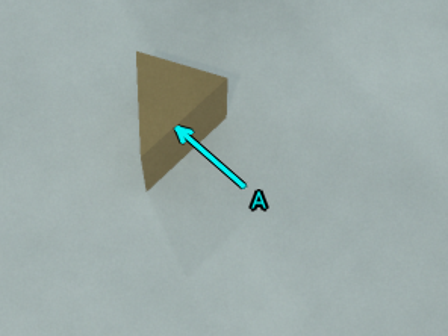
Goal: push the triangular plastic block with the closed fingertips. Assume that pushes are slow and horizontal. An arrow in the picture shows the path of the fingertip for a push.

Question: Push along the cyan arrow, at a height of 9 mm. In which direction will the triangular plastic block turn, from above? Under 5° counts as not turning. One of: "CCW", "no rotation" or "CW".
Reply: no rotation
